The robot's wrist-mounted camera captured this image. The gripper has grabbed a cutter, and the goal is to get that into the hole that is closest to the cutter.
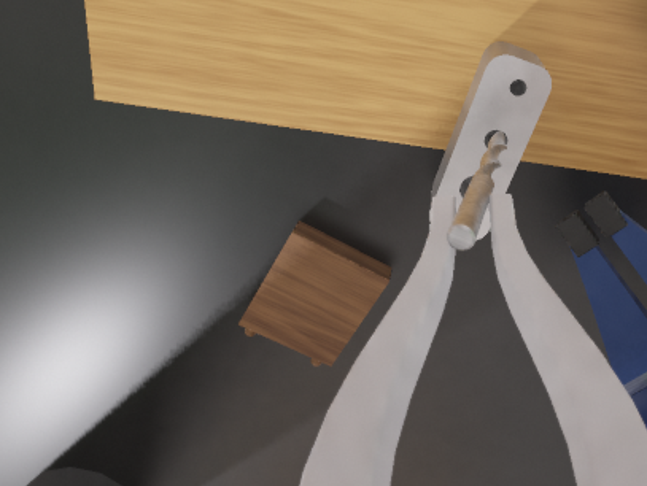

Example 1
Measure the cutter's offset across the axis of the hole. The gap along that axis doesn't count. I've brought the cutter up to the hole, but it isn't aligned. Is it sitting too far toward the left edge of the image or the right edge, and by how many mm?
The right edge, 2 mm
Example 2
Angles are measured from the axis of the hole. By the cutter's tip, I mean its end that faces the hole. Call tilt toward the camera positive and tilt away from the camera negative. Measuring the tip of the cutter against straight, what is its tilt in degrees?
-4°
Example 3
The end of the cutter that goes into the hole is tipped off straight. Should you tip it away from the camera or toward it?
toward
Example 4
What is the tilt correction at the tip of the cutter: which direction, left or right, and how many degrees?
Left, 10°
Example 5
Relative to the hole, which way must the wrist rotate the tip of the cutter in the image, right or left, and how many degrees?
Left, 10 degrees
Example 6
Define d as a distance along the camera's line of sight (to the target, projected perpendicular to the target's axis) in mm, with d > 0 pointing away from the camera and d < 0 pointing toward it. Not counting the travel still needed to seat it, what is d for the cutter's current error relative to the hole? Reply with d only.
-6
